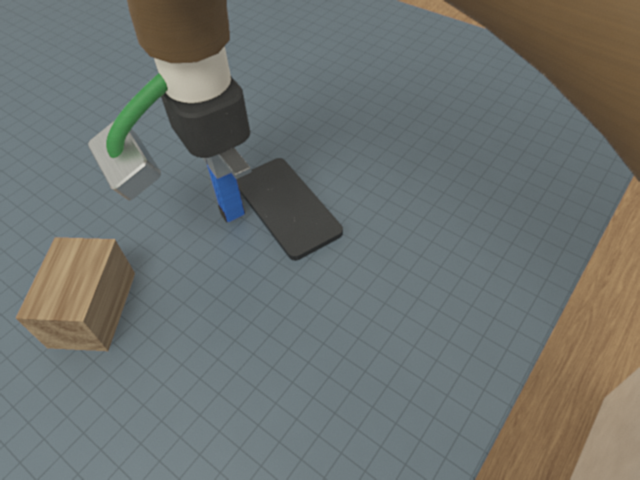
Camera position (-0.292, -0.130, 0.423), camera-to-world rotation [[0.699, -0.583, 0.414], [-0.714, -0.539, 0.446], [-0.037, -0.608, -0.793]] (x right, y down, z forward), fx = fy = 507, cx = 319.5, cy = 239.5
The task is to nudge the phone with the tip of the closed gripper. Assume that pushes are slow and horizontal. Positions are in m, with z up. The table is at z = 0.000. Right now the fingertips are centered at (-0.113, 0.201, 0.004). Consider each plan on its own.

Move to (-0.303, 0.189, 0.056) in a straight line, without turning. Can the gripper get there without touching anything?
No

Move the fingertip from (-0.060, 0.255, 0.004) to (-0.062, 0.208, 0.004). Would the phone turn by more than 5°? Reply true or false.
false

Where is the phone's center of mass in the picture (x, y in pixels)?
(286, 205)
